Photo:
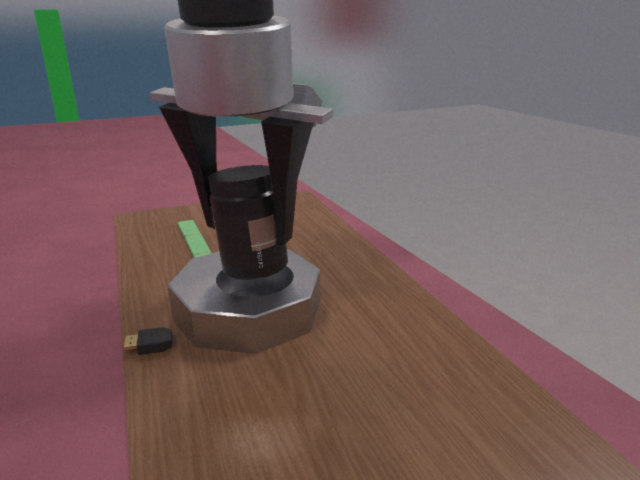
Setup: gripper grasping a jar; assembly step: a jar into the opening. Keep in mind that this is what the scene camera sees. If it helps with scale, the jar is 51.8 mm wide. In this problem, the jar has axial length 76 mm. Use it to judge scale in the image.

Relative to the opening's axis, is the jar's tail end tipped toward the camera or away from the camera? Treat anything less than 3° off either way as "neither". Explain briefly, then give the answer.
If it were straight, the jar would be seen about 63° from end-on
It's seen about 67° from end-on
Its tail end leans 67 - 63 = 4° away from the camera, so its bottom points toward the camera
So: Away
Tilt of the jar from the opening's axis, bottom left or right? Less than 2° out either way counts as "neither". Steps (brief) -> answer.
Bottom at (255, 266)
50 mm back along its center line: (246, 206)
If it were straight, that would be at (252, 206)
The difference has a component of 5.8 px left
At about 1.34 px/mm, that's 5.8 / 1.34 = 4.3 mm
Its tail end leans asin(4.3 / 50) = 5° that way, so its bottom points right
So: Right
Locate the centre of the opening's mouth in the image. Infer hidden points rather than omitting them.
(255, 277)
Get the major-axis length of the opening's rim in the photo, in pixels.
78 px
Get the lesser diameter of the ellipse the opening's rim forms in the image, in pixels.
36 px
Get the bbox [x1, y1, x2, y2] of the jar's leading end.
[225, 254, 285, 279]
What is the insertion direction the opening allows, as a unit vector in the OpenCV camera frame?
[0.00, 0.91, 0.41]
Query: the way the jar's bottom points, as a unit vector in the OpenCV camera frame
[0.09, 0.93, 0.36]
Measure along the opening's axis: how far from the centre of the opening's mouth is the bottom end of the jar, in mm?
8.5 mm
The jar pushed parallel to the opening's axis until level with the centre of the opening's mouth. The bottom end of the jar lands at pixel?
(256, 276)
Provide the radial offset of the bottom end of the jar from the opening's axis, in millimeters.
1.8 mm
